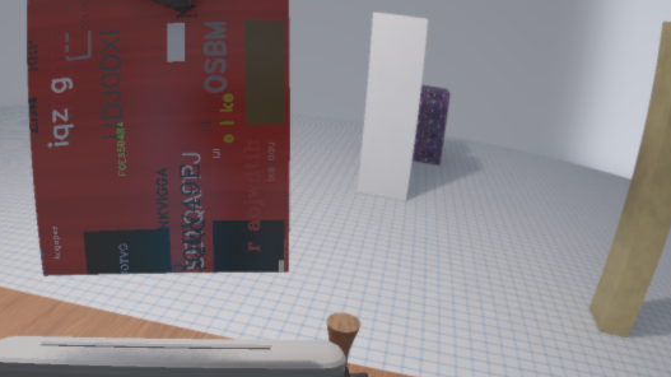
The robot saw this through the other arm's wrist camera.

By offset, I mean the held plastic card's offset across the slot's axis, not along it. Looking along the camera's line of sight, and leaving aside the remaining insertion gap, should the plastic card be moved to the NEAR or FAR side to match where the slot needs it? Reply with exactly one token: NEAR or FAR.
FAR
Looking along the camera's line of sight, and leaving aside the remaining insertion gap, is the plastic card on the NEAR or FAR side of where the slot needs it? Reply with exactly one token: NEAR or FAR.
NEAR
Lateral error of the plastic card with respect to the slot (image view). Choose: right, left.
Right
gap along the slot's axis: 18 mm
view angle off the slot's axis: 69°
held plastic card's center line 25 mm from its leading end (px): (155,155)
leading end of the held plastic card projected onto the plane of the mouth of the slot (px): (164,352)
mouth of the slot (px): (152,345)
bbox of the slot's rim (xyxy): [43, 342, 268, 348]
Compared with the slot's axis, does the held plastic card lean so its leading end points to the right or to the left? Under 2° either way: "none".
none
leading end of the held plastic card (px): (161,273)
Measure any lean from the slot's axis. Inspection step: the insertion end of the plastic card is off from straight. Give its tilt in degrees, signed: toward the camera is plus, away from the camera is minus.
-2°
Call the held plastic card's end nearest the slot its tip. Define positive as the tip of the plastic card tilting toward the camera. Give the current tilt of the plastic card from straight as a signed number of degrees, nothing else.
-2
